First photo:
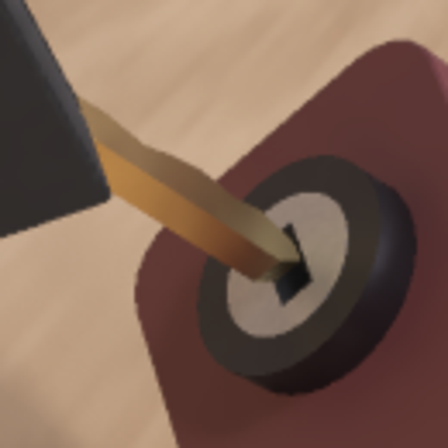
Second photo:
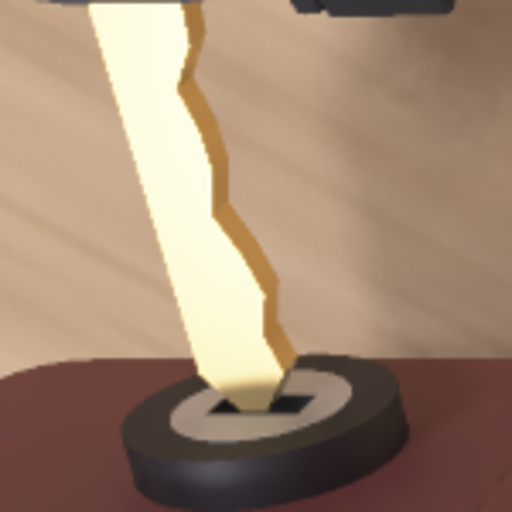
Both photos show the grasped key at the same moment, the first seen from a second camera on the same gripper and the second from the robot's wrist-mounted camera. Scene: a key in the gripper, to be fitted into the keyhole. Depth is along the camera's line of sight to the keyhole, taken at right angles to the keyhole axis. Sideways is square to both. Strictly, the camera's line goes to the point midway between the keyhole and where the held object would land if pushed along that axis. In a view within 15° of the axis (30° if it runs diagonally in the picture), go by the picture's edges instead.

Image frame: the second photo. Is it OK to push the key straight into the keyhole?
Not yet. Swing the key's back end 3 degrees away from the camera, pivoting on its leading end. Then push it straight in.
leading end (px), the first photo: (284, 263)
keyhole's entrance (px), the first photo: (287, 264)
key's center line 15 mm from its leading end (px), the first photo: (135, 165)
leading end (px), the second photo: (261, 402)
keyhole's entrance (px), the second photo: (262, 405)
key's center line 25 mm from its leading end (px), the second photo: (166, 70)
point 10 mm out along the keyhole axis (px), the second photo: (229, 276)
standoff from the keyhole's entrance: 0.0 cm
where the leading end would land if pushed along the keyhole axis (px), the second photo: (262, 404)
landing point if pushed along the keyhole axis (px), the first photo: (286, 264)
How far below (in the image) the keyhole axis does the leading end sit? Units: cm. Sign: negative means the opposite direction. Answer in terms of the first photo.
0.0
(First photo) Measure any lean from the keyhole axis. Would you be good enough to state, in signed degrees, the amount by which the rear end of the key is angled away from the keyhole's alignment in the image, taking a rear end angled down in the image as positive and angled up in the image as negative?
-3°
